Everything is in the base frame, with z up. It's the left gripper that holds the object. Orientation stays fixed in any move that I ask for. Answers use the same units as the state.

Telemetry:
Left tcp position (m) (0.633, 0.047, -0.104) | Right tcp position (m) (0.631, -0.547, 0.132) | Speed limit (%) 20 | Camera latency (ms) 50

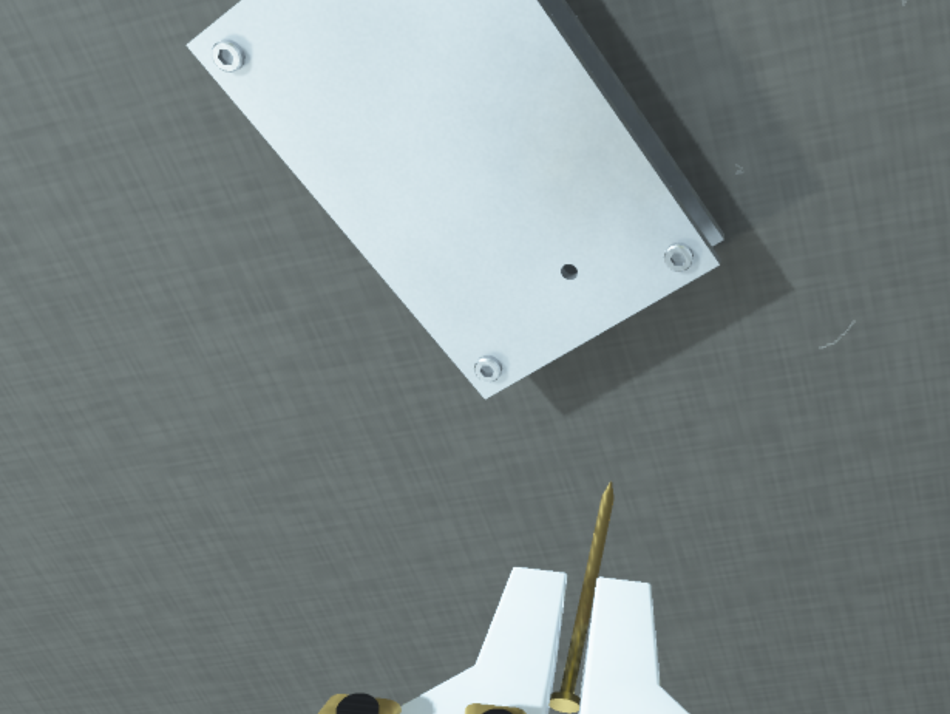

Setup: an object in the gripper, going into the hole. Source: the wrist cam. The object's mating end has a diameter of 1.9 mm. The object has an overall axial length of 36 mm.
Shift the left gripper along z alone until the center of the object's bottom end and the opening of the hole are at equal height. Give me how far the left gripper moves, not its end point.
(0.000, 0.000, -0.052)
